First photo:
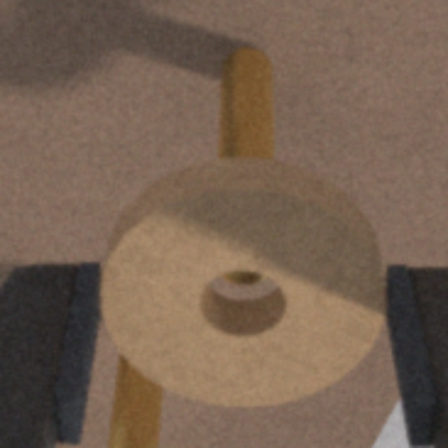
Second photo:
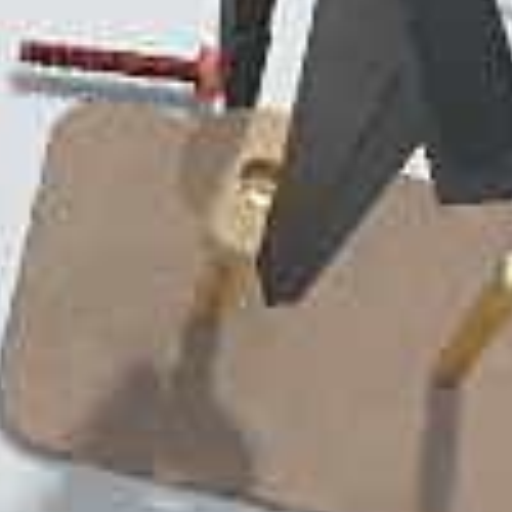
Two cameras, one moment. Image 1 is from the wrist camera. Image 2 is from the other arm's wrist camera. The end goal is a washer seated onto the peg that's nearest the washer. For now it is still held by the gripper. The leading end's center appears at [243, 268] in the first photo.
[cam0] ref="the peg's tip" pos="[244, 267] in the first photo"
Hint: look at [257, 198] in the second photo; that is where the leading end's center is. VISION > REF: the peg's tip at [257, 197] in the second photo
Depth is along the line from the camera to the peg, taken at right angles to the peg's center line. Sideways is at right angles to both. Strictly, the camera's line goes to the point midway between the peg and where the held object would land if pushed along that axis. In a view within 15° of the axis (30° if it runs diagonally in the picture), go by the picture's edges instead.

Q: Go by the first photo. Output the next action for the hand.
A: It's lined up and straight, so guide it straight on.

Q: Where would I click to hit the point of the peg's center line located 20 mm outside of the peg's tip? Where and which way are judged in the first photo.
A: [242, 421]

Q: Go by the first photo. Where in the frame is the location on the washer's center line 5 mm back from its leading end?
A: [242, 302]

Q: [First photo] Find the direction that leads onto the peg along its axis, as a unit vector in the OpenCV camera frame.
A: [0.03, -0.50, 0.86]

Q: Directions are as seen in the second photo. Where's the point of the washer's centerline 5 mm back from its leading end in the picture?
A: [265, 181]

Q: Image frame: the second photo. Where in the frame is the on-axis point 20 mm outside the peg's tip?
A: [288, 127]

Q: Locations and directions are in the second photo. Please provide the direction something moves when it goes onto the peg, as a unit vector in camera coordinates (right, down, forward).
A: [-0.08, 0.42, 0.90]

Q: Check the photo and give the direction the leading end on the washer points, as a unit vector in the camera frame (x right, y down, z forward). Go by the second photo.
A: [-0.08, 0.42, 0.90]

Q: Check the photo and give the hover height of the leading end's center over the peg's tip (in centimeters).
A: 0.0

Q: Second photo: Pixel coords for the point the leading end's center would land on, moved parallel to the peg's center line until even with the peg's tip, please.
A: [257, 198]

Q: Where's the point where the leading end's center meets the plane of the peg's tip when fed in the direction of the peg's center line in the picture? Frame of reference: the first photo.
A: [243, 267]
